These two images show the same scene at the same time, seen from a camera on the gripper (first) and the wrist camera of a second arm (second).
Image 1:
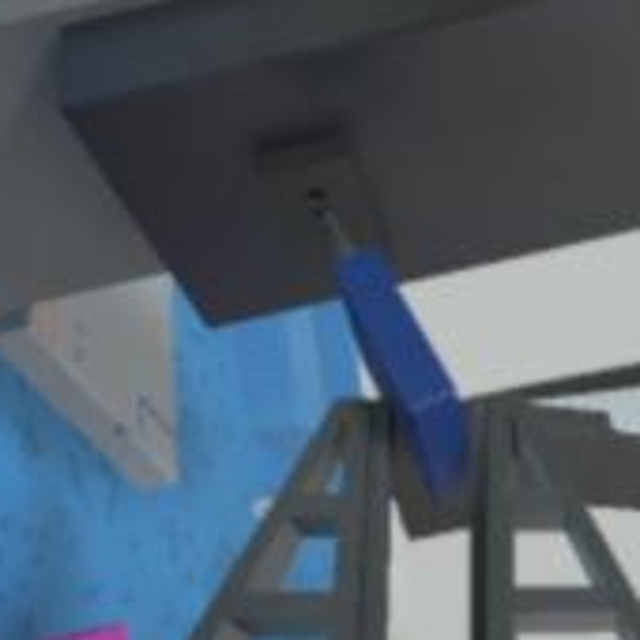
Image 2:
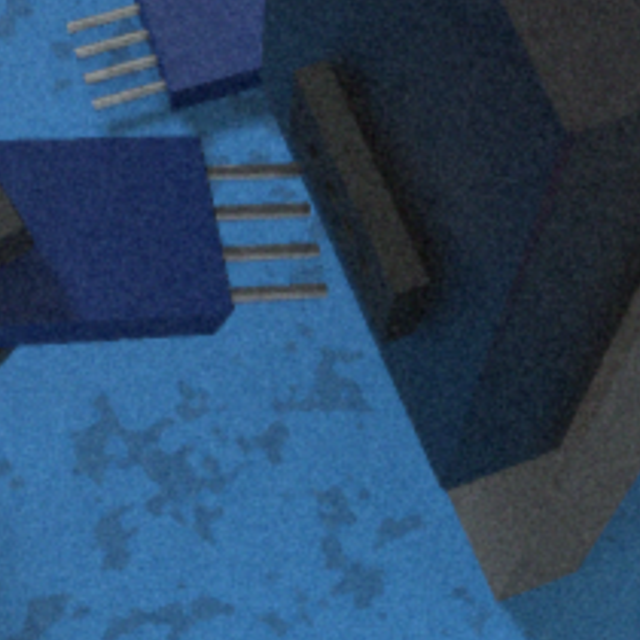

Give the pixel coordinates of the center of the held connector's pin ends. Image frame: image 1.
(337, 250)
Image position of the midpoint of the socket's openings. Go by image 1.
(327, 224)
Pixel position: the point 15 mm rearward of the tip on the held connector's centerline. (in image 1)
(389, 345)
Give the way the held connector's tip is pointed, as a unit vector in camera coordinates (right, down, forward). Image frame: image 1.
[-0.43, -0.56, 0.71]
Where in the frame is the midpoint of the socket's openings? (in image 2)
(339, 209)
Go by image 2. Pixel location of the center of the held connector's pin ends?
(312, 230)
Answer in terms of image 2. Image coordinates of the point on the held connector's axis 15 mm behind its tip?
(134, 238)
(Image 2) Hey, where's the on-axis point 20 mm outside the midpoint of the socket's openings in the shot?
(107, 293)
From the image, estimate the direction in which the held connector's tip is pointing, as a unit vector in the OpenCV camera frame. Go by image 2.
[0.93, -0.10, 0.34]
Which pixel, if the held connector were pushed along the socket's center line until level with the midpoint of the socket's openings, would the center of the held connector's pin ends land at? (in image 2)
(344, 218)
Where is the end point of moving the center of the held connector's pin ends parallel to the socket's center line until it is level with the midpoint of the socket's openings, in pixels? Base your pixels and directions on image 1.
(334, 228)
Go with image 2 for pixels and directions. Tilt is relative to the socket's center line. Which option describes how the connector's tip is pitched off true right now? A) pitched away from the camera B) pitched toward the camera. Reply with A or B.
A
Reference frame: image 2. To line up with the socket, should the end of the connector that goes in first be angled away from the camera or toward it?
toward
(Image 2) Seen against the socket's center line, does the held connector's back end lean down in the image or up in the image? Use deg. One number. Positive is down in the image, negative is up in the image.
-16
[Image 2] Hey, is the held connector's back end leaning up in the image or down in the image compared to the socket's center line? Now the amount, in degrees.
16° up
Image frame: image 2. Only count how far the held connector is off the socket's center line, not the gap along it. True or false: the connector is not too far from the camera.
True
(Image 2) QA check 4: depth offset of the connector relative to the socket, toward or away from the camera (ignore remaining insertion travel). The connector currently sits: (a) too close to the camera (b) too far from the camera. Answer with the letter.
a
